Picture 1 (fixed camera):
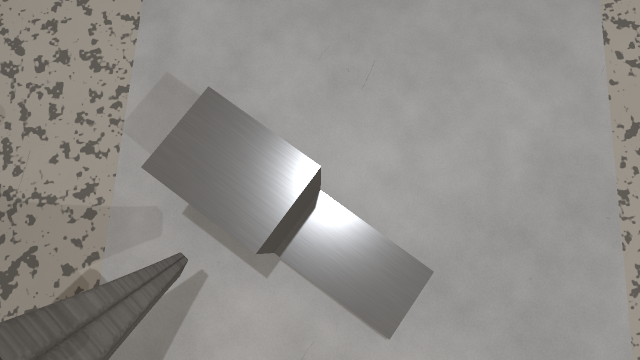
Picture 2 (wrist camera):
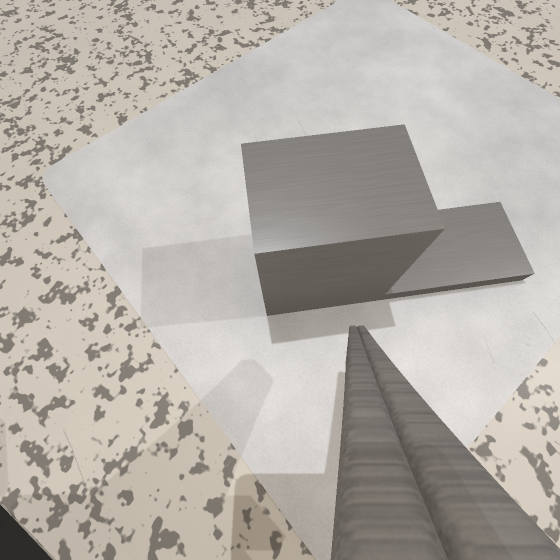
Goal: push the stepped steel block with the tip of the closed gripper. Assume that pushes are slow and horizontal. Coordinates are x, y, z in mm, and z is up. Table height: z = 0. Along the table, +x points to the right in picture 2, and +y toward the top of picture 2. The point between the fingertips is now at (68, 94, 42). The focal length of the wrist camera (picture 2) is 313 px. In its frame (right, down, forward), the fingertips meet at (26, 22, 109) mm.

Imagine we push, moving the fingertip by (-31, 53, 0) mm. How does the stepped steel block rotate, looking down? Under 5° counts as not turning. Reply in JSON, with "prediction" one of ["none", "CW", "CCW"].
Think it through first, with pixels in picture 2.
The push goes from (354, 343) to (268, 215).
In picture 2, it goes mostly up.
The center of mass is at (344, 239). Projected to the push's height, it's at (349, 224).
The push's line passes left of the center of mass.
Pushing up, left of the center of mass, turns it clockwise.
Answer: {"prediction": "CW"}
